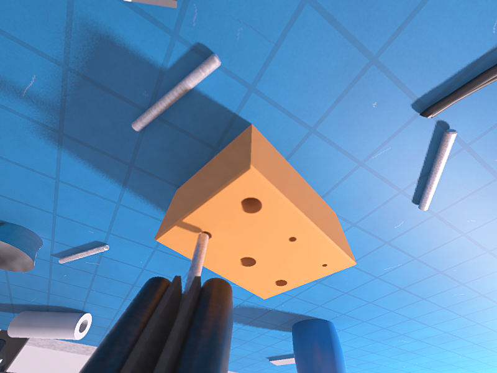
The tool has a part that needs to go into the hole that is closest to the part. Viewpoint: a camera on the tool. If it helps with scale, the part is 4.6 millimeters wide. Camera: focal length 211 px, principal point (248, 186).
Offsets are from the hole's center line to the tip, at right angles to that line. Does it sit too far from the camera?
No.
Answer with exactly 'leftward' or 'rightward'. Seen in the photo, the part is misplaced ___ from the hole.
leftward
